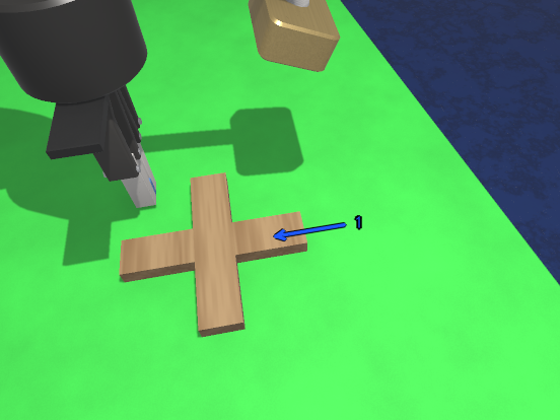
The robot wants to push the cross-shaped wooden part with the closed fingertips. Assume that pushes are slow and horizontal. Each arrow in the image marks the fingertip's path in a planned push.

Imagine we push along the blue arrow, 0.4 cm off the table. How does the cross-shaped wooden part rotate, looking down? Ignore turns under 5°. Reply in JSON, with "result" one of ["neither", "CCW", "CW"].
{"result": "neither"}
